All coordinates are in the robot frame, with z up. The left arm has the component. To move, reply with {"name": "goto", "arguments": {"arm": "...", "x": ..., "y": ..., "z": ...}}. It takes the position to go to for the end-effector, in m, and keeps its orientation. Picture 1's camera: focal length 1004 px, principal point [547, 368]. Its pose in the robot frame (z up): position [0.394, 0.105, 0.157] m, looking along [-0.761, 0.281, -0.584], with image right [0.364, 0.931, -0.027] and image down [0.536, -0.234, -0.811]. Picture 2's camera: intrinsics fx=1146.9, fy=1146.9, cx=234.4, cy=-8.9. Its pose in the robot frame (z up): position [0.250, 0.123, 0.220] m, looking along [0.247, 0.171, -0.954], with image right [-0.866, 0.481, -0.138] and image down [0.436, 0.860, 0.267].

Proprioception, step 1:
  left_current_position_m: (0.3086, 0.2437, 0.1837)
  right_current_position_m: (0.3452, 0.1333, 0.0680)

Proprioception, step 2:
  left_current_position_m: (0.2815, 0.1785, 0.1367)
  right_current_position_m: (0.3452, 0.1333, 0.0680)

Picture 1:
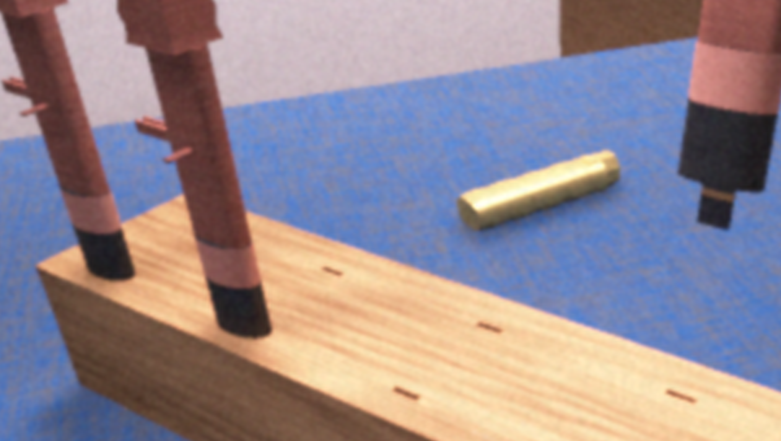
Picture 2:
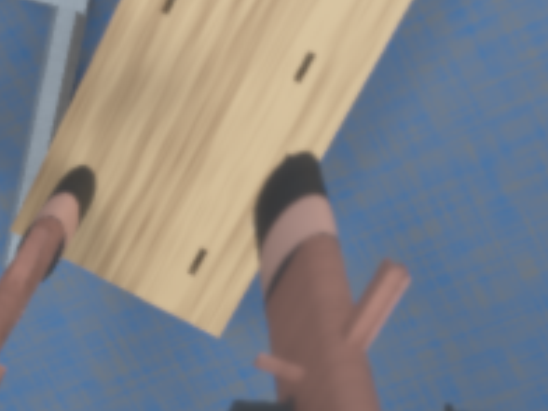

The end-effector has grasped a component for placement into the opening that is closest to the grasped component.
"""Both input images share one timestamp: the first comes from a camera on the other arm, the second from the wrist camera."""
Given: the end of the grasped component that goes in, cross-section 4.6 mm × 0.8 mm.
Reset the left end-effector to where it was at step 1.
{"name": "goto", "arguments": {"arm": "left", "x": 0.3086, "y": 0.2437, "z": 0.1837}}
